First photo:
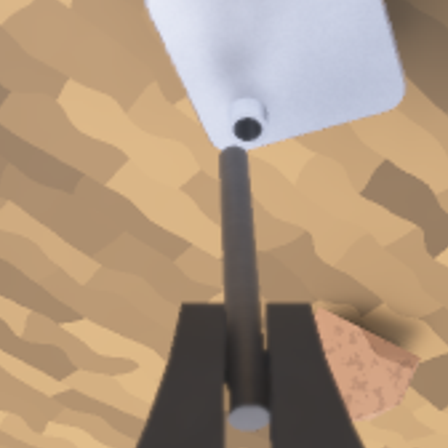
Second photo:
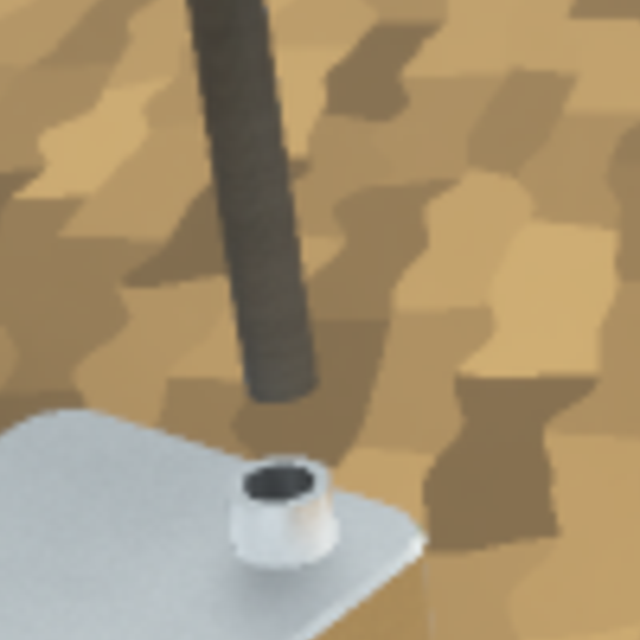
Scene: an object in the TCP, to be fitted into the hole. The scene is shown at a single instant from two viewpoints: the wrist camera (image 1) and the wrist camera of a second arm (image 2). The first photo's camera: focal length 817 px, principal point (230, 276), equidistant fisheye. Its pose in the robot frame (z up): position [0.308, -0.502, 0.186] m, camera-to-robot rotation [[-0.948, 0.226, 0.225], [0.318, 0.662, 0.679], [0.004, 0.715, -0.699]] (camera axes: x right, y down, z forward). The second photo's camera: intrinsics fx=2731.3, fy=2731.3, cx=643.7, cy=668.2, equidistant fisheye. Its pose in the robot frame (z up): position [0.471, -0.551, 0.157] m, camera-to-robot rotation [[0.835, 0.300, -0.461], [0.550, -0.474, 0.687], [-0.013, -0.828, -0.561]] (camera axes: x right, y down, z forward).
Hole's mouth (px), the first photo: (247, 129)
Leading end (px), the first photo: (233, 158)
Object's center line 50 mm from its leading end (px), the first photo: (244, 339)
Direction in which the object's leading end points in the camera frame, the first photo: [-0.03, -0.68, 0.73]
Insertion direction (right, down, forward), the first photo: [0.00, -0.71, 0.70]
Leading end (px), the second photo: (282, 385)
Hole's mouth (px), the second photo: (278, 483)
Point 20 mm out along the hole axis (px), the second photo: (258, 268)
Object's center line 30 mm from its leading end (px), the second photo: (232, 42)
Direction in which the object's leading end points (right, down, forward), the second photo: [0.07, 0.82, 0.57]
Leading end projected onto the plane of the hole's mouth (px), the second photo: (293, 499)
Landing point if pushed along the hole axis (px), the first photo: (233, 127)

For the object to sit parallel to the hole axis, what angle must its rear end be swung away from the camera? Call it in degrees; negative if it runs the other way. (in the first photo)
2.7

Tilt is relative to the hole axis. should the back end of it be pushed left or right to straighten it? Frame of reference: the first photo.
left

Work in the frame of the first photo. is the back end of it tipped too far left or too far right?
right
